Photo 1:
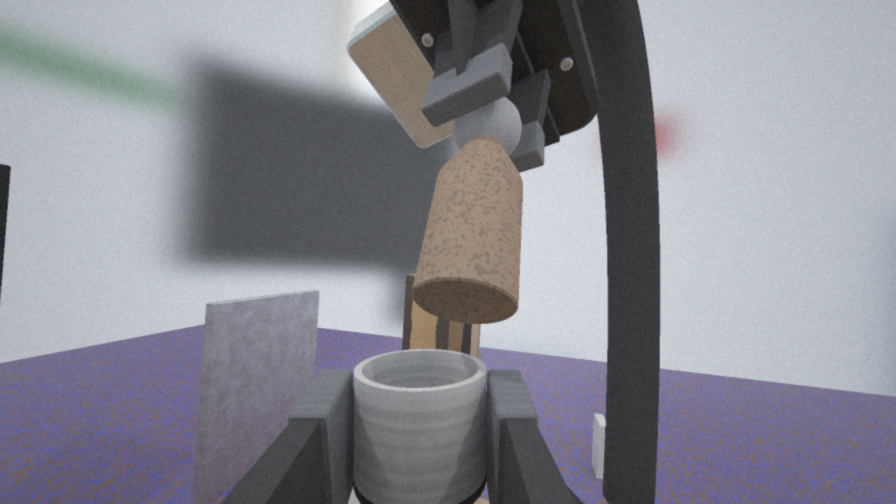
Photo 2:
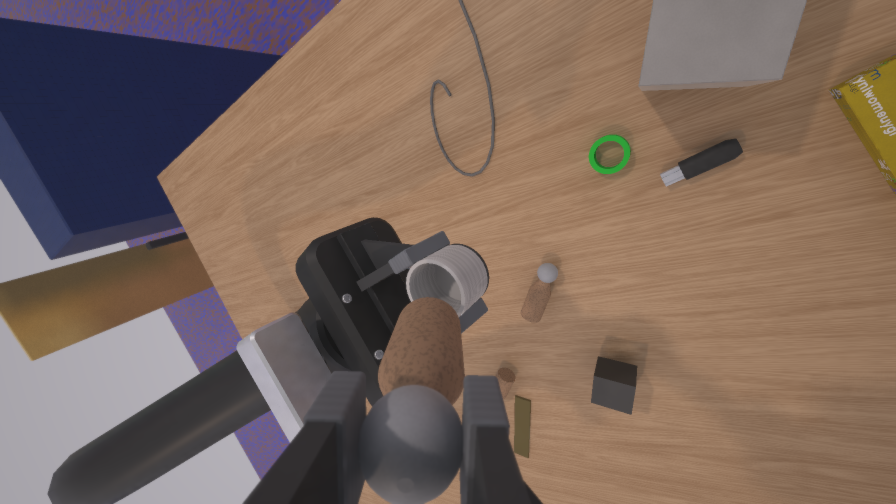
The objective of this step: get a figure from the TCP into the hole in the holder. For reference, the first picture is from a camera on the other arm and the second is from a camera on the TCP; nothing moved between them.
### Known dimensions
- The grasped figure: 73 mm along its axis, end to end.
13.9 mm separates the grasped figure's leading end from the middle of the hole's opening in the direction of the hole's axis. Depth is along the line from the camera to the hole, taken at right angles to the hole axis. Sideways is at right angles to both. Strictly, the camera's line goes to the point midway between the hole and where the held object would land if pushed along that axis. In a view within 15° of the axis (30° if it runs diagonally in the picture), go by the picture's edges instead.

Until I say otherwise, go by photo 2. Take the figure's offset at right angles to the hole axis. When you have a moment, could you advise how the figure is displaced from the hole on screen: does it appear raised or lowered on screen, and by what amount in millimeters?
Lowered, 10 mm
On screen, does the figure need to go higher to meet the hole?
Yes
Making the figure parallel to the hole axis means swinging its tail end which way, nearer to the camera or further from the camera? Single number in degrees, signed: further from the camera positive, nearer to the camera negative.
29
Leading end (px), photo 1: (463, 304)
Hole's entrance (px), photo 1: (421, 366)
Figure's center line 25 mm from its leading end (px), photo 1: (475, 219)
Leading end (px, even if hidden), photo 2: (428, 327)
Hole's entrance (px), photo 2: (434, 292)
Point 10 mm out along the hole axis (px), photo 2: (420, 302)
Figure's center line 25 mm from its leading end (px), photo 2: (424, 357)
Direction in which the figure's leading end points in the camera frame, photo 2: [0.00, -0.17, 0.98]
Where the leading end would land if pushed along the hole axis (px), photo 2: (446, 311)
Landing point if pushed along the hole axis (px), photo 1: (463, 365)
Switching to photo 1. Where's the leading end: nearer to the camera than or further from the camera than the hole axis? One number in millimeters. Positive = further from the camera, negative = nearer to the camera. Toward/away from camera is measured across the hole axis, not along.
1
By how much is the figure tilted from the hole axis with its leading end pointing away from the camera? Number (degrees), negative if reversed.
-31
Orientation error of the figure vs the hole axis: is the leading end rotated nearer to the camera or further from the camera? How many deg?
31 deg nearer
